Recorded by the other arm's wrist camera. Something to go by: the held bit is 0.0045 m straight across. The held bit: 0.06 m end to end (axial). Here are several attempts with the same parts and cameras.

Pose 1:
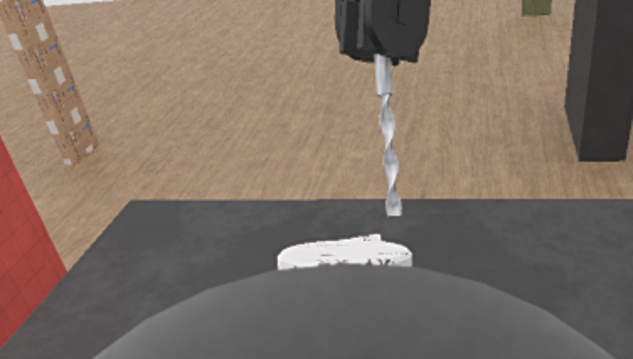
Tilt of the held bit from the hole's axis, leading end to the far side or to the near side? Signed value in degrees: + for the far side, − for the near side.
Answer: -6
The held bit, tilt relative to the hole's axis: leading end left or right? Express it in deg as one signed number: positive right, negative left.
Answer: 3
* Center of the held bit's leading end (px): (394, 215)
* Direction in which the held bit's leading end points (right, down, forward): [0.08, 1.00, 0.04]

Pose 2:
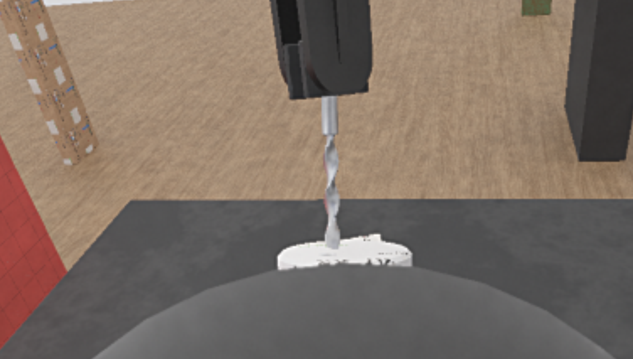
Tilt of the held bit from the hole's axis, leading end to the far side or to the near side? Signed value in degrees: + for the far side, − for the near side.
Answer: 6
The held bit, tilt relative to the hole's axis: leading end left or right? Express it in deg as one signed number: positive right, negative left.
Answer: 0
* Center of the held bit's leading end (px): (332, 247)
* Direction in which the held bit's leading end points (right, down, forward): [0.01, 0.96, 0.26]

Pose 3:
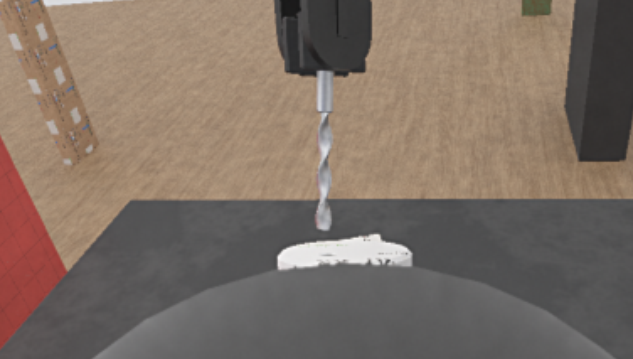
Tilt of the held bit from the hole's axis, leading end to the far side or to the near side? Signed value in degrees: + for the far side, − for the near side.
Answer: 3
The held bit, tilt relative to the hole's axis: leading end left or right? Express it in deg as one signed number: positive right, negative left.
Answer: -2
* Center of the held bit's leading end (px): (323, 228)
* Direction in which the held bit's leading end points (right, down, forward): [-0.02, 0.98, 0.21]

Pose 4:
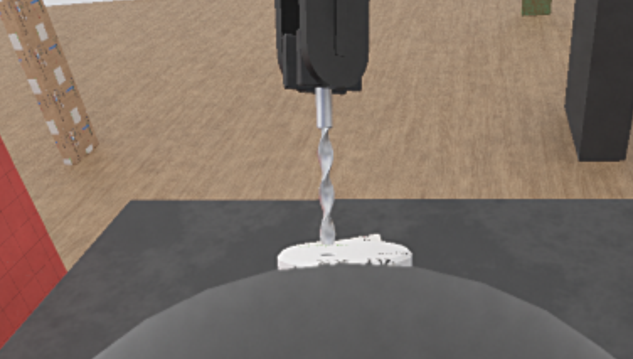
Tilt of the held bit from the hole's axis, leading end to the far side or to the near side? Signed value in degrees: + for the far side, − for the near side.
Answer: 0
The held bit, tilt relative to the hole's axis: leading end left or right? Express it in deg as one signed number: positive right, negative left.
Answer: 0
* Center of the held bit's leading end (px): (327, 244)
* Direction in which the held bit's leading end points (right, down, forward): [0.02, 0.99, 0.16]

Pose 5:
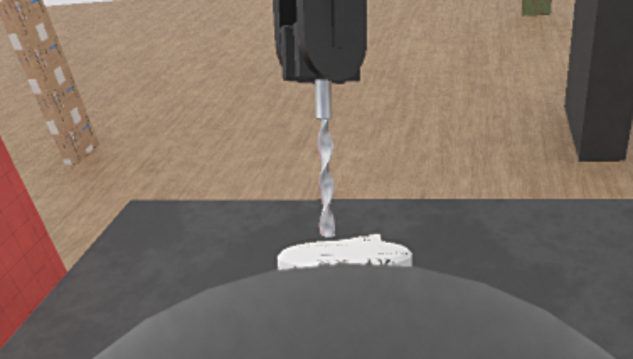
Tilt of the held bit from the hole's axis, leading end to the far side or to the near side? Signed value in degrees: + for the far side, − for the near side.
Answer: 0
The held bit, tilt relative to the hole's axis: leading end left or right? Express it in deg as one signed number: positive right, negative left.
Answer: 0
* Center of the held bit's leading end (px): (327, 235)
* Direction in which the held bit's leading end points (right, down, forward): [0.02, 0.99, 0.16]

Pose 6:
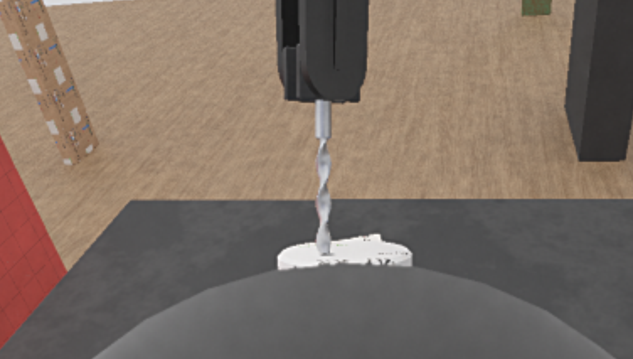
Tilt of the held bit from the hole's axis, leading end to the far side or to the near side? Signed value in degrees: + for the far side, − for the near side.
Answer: 0
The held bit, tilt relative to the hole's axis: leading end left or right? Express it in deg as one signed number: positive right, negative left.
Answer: -2
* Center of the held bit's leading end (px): (323, 252)
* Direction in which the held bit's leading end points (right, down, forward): [-0.01, 0.99, 0.15]

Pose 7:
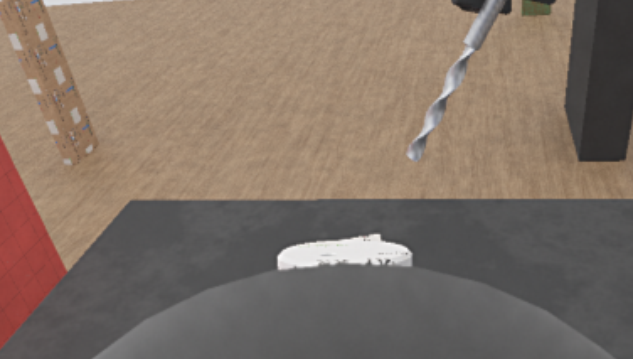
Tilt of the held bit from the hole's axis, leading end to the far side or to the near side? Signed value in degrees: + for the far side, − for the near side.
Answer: 19
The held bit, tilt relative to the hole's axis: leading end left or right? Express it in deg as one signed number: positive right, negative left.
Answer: -26
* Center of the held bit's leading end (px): (411, 157)
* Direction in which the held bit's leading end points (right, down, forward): [-0.41, 0.80, 0.45]

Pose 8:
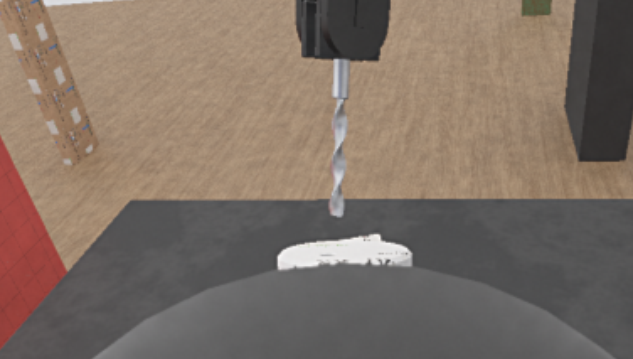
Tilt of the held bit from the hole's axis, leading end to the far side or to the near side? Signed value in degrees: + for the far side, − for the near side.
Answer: 5
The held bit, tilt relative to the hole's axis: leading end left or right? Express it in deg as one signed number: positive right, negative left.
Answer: -3
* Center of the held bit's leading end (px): (336, 215)
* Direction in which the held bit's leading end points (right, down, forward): [-0.04, 0.97, 0.24]
